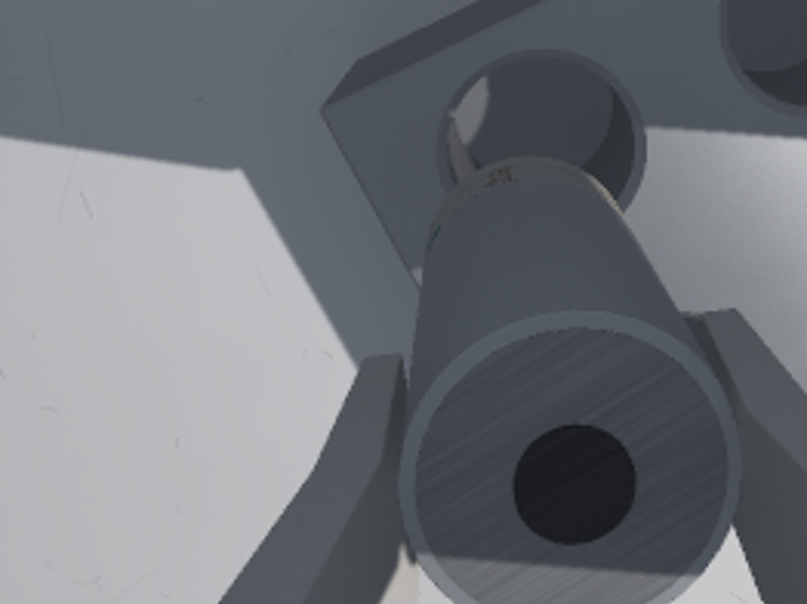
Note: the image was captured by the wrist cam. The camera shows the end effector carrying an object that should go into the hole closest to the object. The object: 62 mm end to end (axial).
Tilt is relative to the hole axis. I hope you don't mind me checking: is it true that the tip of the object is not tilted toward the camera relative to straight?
Yes
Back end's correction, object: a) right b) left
b
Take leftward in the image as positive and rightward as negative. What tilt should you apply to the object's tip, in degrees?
-2°
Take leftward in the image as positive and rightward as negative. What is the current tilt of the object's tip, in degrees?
2°
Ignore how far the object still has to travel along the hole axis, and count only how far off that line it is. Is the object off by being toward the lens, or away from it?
Away from the lens, 8.8 mm.
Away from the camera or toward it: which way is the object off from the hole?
away
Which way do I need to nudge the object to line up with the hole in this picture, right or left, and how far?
Right, 4.9 mm
